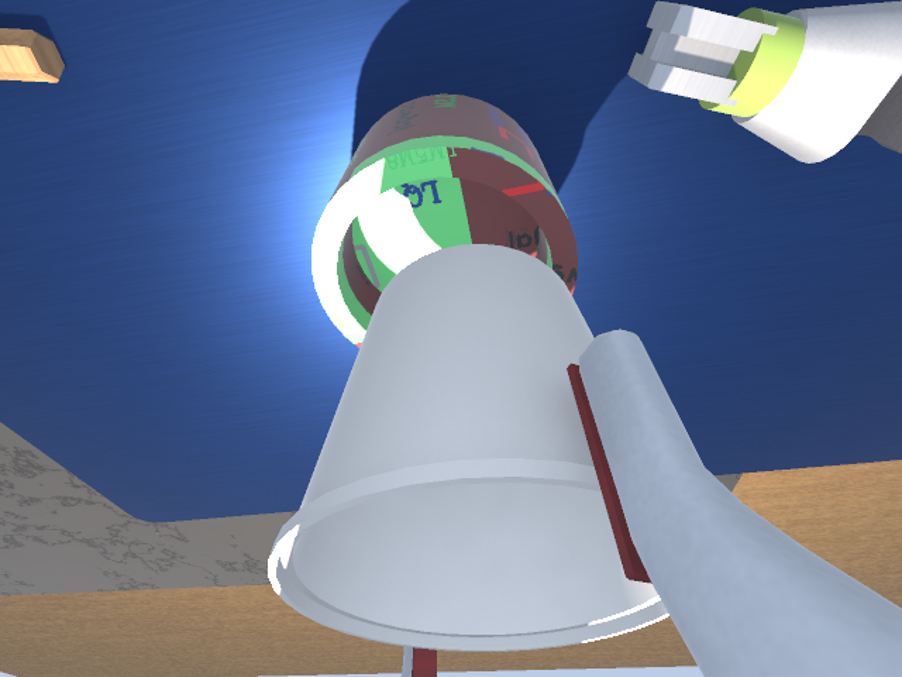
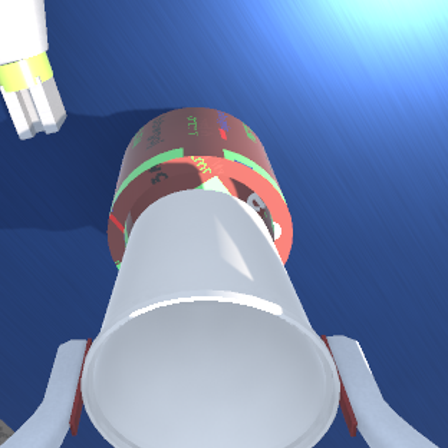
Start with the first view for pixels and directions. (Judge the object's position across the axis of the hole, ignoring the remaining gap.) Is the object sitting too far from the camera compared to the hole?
Yes
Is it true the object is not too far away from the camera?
No
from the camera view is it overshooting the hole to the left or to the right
to the right
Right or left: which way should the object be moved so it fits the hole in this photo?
left
